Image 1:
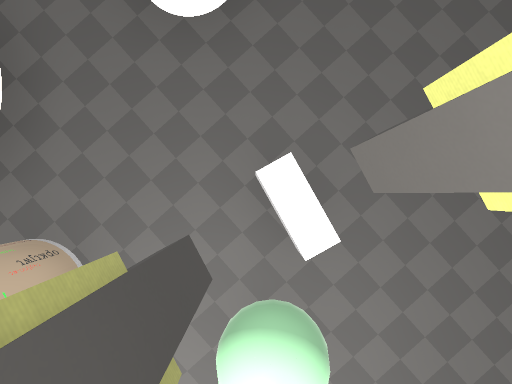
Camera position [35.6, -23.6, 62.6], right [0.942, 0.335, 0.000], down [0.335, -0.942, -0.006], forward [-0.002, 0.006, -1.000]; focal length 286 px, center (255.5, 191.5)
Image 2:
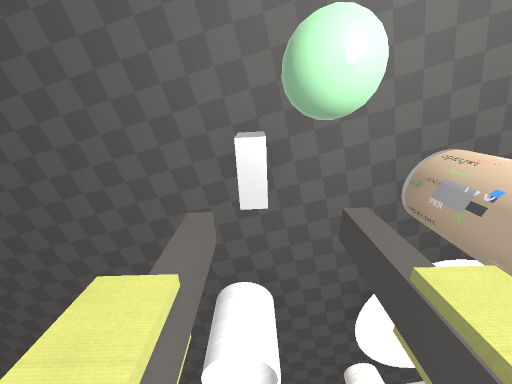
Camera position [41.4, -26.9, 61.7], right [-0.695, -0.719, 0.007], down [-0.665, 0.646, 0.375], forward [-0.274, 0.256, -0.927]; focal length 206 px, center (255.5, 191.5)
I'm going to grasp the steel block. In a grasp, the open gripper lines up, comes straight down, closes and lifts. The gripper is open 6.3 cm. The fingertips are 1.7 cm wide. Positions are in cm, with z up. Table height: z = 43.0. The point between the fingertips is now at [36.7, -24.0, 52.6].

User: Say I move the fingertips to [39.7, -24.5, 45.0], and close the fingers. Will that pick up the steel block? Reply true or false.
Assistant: true
